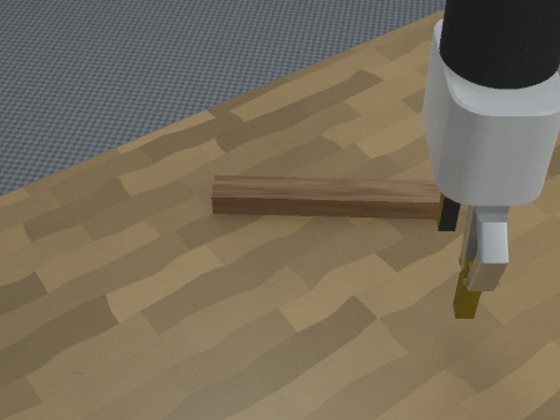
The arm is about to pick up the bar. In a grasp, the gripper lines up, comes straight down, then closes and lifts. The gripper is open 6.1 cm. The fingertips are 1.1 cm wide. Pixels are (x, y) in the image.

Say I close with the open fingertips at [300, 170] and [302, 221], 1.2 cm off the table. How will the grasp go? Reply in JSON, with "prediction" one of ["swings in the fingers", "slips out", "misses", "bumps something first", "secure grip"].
{"prediction": "secure grip"}
